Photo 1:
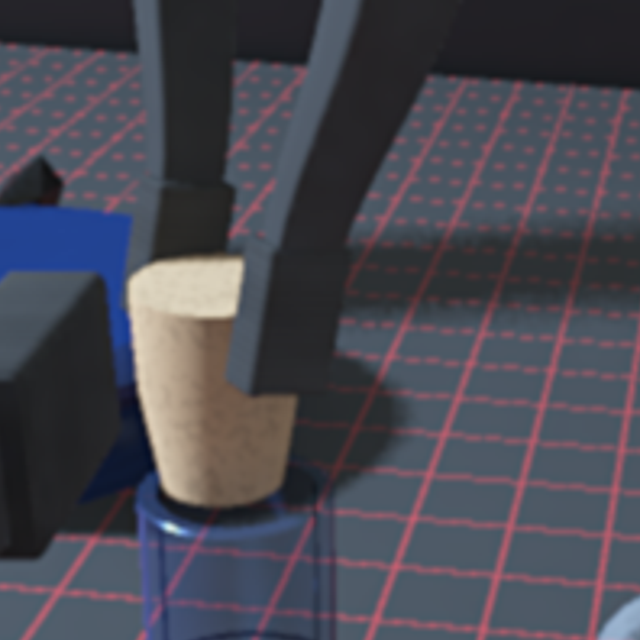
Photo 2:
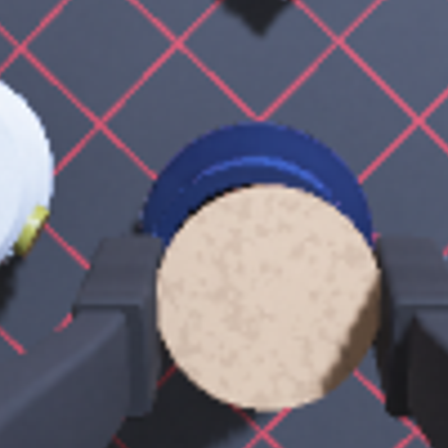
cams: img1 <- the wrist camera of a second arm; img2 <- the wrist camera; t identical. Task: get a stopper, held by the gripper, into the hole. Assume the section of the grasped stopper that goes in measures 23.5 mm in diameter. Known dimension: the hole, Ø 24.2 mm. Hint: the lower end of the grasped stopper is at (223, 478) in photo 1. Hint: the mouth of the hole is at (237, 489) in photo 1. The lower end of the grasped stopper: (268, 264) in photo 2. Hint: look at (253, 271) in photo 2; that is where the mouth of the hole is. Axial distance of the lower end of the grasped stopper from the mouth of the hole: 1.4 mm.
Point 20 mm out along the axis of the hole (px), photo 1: (233, 370)
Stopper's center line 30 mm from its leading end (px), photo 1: (216, 295)
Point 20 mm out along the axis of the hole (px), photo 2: (250, 292)
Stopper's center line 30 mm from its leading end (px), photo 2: (268, 297)
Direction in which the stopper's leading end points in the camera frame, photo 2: [0.00, -0.17, 0.99]
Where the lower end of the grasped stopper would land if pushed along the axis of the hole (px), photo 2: (268, 263)
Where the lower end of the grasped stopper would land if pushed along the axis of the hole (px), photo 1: (223, 486)
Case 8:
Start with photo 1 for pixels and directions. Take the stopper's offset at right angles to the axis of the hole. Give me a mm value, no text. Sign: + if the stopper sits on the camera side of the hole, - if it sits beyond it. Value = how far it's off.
-1
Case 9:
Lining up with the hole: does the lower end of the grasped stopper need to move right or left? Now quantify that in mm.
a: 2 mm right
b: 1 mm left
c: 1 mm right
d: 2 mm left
a
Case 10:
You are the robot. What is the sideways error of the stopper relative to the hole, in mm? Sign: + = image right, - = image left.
-2 mm
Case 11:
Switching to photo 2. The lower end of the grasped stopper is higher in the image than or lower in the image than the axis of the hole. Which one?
Higher
